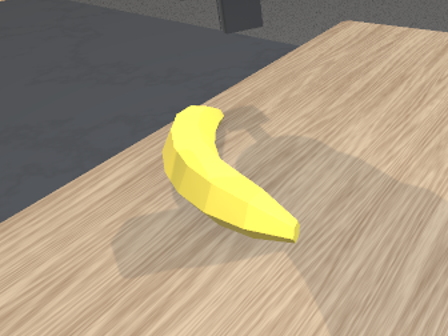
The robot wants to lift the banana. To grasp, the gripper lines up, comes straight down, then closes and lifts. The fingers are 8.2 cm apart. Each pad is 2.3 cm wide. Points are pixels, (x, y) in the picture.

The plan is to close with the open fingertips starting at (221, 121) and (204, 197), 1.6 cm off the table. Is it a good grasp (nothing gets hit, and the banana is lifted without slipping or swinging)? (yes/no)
no
